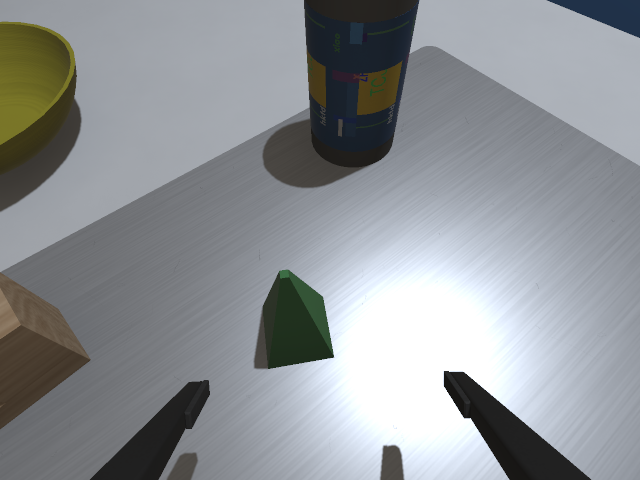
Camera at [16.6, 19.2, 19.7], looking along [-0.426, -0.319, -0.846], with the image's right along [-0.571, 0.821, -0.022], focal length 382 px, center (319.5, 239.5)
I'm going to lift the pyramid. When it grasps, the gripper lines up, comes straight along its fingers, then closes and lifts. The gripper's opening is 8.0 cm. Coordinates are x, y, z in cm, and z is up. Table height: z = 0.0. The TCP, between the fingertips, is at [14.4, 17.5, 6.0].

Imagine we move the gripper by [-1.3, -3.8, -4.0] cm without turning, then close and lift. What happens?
It's held firmly, and lifts cleanly.

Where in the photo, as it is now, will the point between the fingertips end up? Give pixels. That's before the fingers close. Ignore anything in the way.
[275, 330]

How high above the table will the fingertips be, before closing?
2.1 cm

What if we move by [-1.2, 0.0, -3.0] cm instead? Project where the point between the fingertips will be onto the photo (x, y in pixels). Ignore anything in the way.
[342, 373]

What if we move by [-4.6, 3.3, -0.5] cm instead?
[466, 332]

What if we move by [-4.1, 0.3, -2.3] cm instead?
[386, 317]

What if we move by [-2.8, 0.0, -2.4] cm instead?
[363, 338]
